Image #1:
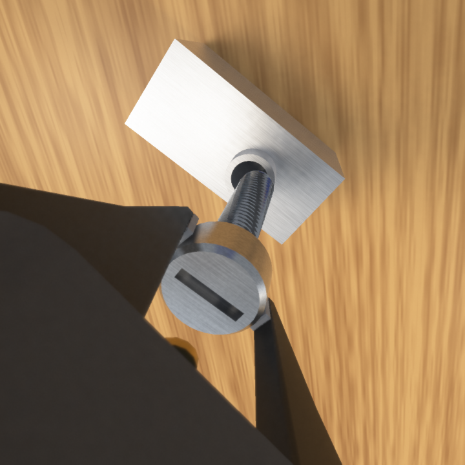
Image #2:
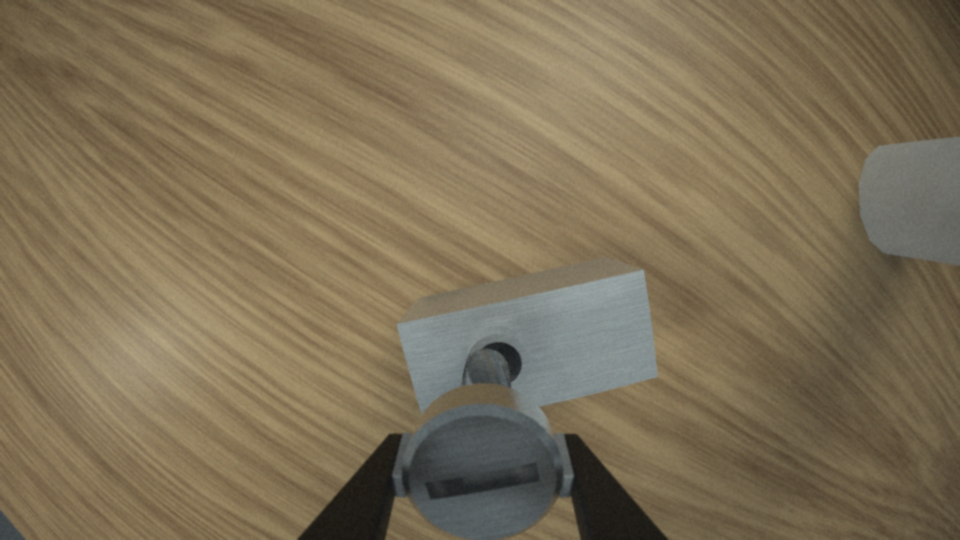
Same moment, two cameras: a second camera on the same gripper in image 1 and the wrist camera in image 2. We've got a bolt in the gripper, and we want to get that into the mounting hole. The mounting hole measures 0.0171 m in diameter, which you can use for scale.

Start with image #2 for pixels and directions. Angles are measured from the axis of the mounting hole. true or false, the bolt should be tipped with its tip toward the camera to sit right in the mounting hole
true

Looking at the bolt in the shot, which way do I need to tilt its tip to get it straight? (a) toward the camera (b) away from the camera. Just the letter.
a

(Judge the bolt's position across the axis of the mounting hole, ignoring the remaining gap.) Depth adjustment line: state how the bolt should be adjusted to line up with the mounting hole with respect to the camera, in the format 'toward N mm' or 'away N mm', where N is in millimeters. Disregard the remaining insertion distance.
toward 0.8 mm

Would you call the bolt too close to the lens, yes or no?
No

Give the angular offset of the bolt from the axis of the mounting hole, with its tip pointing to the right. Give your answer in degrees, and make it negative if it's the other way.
1

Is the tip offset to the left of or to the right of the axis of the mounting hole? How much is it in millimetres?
4.4 mm left

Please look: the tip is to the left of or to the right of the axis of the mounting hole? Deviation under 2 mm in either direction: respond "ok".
Left
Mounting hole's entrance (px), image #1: (249, 179)
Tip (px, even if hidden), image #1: (256, 186)
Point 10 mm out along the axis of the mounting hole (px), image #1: (246, 186)
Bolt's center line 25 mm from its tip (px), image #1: (247, 208)
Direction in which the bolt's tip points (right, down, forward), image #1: [0.21, -0.46, 0.86]
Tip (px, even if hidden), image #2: (486, 368)
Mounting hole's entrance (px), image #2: (498, 364)
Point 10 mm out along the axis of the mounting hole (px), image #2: (499, 374)
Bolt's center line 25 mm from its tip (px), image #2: (485, 389)
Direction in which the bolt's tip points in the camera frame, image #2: [0.01, -0.06, 1.00]
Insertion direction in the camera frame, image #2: [0.00, -0.14, 0.99]
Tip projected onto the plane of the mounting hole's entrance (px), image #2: (486, 367)
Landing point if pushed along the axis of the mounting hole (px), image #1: (257, 185)

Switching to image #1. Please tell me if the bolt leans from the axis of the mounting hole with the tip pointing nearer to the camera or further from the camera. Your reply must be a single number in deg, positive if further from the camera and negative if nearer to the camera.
-4

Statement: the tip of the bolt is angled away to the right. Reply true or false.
true

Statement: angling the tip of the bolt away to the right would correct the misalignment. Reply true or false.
false
